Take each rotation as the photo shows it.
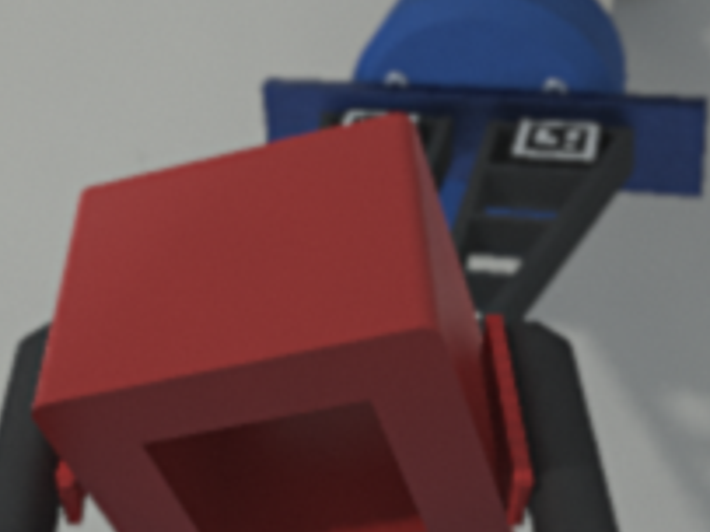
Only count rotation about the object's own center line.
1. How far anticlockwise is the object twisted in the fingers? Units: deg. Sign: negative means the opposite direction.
17
